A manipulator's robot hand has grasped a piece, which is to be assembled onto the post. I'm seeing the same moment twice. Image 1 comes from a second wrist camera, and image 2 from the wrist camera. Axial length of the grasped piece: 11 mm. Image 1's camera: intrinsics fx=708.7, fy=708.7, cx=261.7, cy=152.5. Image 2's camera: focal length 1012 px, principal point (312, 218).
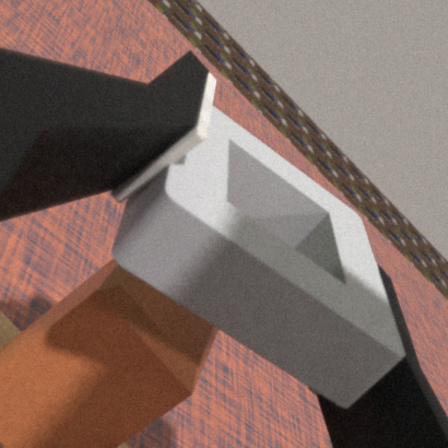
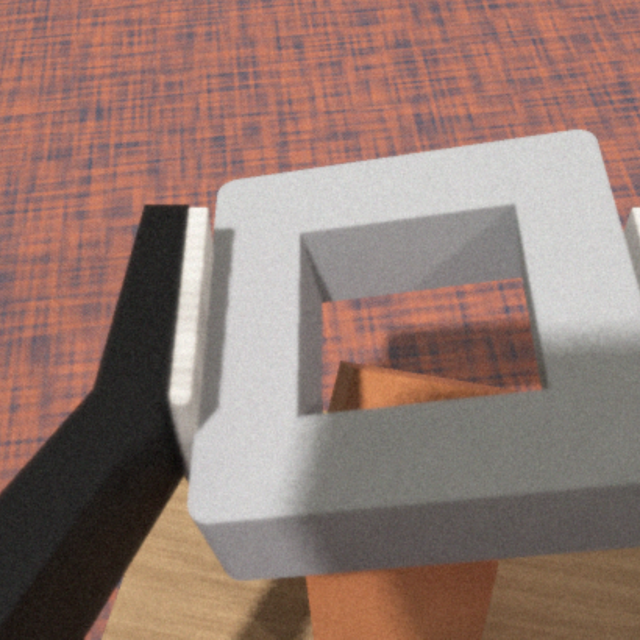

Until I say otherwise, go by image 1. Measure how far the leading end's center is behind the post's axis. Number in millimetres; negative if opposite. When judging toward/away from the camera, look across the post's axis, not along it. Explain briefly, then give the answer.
Image 1: leading end at (236, 258), post at (174, 301)
Image 2: leading end at (428, 373), post at (413, 445)
Let g be the gap along the axis, d the offset away from image 1's camera, and s the offset downward in image 1
s ≈ 0.5 mm
In image 1 it looks 10.9 mm out along the axis: 0.88 g + 0.48 d = 10.9
In image 2 it looks 6.8 mm out along the axis: 0.48 g + 0.83 d - 0.28 s = 6.8
Solving: g = 11.4 mm, d = 1.8 mm
=> 1.8
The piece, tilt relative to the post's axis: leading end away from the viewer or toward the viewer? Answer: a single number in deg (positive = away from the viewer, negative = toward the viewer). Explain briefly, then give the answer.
If it were straight, the piece would be seen about 67° from end-on
It's seen about 65° from end-on
Its tail end leans 67 - 65 = 2° toward the viewer, so its leading end points away from the viewer
=> 2
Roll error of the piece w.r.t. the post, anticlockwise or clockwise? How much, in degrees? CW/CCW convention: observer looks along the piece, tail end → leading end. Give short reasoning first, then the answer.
Across its leading end, its midline runs from (130, 186) to (332, 323)
Matched to the post, that would run from (137, 175) to (333, 339)
So it's rolled about 13° anticlockwise
=> Anticlockwise, 13°
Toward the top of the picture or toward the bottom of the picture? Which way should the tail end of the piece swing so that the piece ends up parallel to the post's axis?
Down
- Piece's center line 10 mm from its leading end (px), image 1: (279, 212)
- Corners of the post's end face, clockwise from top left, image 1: (154, 242), (219, 314), (196, 368), (121, 286)
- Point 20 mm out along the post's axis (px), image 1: (274, 225)
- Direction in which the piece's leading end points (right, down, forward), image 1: [-0.64, 0.71, 0.29]
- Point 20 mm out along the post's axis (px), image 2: (420, 333)
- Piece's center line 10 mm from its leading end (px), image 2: (414, 310)
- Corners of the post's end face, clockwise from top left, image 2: (353, 368), (499, 393), (481, 531), (322, 500)
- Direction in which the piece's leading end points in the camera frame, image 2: [0.20, 0.67, 0.71]
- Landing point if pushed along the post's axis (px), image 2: (423, 434)
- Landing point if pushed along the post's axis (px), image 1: (180, 301)
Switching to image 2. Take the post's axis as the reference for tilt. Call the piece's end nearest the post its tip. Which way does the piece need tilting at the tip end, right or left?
Left
